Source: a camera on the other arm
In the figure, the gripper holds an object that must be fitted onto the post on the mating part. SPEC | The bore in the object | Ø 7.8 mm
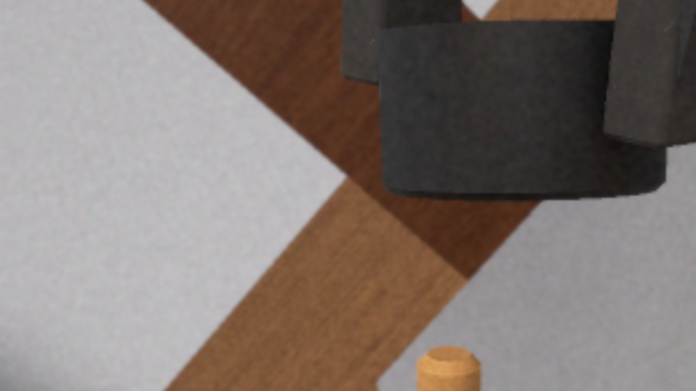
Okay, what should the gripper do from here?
Swing the object's rear end 2 degrees to the right and 8 degrees toward the viewer, pivoting on its leading end. Move the object 7.6 mm to the left and 1.7 mm toward the viewer. Then push it straight on.
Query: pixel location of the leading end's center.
(523, 190)
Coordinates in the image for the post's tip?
(449, 353)
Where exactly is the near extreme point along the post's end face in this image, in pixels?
(448, 361)
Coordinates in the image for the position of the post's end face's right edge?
(470, 354)
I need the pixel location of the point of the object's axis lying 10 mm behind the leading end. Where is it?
(523, 91)
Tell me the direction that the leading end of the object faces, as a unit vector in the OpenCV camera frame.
[0.01, 0.95, 0.30]
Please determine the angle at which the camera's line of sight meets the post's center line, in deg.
69
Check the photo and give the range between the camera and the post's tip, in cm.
12.5 cm
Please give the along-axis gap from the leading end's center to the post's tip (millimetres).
18.3
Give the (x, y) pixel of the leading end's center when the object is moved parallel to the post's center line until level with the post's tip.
(516, 350)
